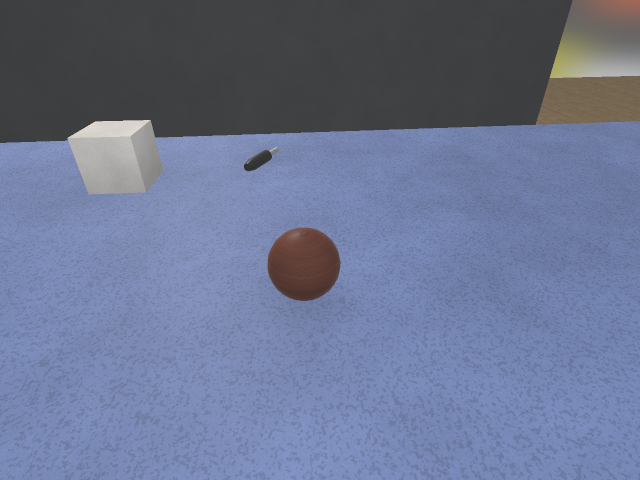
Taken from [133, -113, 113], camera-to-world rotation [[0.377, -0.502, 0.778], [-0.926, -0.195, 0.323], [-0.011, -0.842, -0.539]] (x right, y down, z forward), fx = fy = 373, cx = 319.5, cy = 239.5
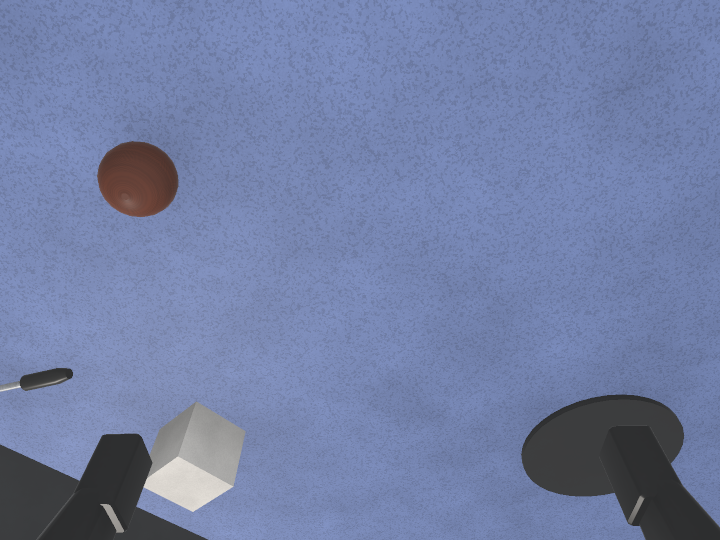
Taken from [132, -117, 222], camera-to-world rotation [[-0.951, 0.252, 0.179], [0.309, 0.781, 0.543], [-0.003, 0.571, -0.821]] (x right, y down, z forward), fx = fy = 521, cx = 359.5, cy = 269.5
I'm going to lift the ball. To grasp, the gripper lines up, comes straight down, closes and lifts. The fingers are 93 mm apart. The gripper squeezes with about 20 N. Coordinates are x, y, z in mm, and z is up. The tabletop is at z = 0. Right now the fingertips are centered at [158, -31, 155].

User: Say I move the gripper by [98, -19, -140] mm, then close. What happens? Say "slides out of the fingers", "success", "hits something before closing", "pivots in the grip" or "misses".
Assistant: success
